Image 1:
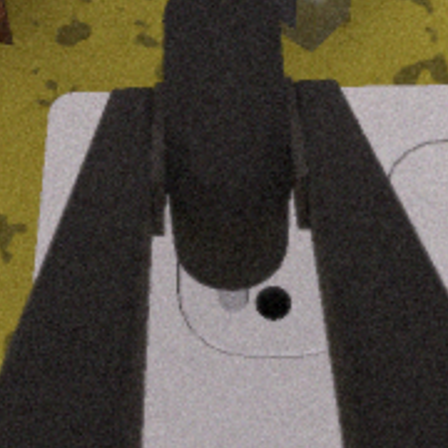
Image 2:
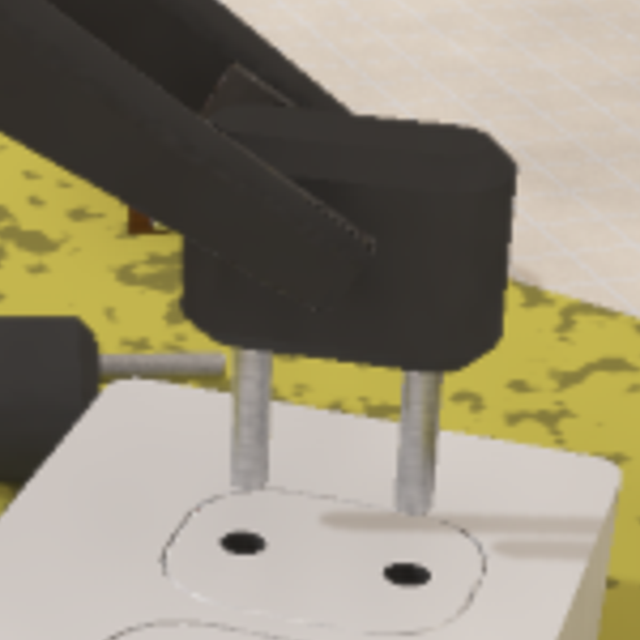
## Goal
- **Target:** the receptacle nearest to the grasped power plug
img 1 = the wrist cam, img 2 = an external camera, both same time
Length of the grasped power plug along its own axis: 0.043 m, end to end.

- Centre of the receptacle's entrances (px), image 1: (271, 242)
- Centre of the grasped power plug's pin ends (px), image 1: (230, 237)
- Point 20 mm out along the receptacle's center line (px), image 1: (272, 176)
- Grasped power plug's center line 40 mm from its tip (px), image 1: (224, 90)
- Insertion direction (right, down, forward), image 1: [0.05, 0.62, 0.78]
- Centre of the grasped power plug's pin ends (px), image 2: (330, 496)
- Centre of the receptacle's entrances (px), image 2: (324, 558)
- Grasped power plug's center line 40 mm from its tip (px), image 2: (348, 158)
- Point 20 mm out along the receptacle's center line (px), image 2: (336, 398)
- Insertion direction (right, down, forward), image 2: [0.00, 0.83, 0.55]
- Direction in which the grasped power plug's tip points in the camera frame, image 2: [0.02, 0.84, 0.54]
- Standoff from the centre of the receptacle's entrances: 4.6 mm
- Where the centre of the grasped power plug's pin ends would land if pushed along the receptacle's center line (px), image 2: (327, 531)
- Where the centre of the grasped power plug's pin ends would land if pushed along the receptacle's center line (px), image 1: (231, 251)
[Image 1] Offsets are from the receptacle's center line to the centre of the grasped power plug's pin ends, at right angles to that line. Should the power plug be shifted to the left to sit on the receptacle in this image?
No
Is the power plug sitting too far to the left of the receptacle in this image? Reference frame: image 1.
Yes
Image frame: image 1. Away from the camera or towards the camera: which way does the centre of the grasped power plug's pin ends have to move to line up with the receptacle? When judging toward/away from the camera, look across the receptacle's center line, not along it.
Away
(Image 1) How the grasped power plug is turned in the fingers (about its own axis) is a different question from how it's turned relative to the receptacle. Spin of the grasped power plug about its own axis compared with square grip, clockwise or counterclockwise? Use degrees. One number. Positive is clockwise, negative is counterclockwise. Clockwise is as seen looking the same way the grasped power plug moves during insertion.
0
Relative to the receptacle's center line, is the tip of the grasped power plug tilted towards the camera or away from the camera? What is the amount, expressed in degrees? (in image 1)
Away, 1°
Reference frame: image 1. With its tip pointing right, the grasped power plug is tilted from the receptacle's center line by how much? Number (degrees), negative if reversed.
0
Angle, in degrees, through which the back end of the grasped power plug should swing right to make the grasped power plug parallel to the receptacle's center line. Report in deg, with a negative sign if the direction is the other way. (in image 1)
0
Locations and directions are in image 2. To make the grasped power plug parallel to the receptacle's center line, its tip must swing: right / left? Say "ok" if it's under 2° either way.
ok
